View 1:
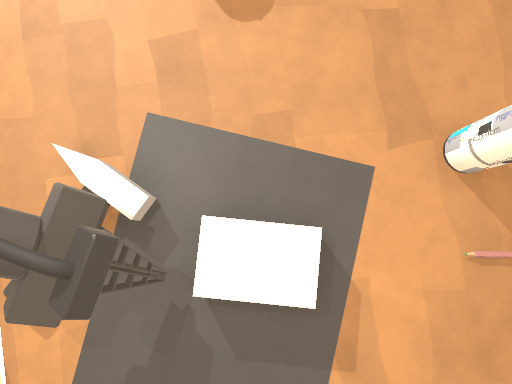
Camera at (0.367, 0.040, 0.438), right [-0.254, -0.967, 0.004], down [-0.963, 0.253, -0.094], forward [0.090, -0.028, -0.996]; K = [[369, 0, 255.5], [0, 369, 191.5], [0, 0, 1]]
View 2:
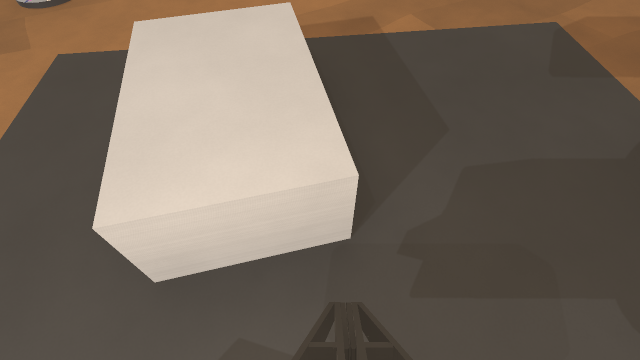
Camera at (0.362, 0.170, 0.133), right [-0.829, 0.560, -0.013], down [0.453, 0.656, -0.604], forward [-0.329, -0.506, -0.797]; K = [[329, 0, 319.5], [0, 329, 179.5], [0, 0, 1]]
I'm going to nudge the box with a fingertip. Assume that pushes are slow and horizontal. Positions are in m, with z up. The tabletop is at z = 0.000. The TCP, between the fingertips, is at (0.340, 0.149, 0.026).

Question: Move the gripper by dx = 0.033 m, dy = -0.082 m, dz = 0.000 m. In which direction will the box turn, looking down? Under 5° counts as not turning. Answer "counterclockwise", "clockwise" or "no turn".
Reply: clockwise
